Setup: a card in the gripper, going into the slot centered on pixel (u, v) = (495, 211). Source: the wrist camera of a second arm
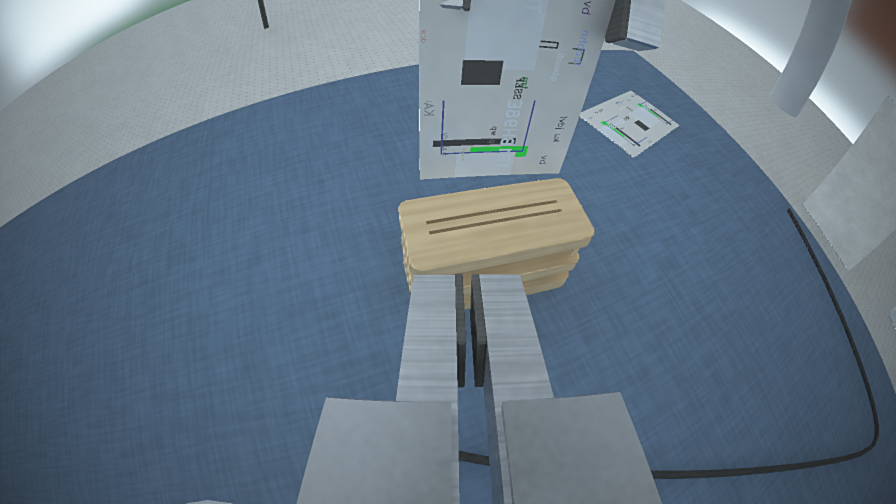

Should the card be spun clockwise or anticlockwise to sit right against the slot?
anticlockwise
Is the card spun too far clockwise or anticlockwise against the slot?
clockwise
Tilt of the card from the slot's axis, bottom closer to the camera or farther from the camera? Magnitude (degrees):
0°
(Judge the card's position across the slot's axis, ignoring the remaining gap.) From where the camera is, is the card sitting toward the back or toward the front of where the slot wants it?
back
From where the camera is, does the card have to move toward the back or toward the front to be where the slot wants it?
front
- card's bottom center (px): [492, 174]
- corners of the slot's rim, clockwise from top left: [427, 220], [554, 200], [556, 202], [428, 224]
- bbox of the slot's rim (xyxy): [427, 200, 556, 224]
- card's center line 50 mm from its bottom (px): [514, 54]
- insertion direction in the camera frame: [-0.05, 0.55, 0.84]
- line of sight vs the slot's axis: 41°
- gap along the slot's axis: 12.2 mm
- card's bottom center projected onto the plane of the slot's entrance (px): [488, 196]
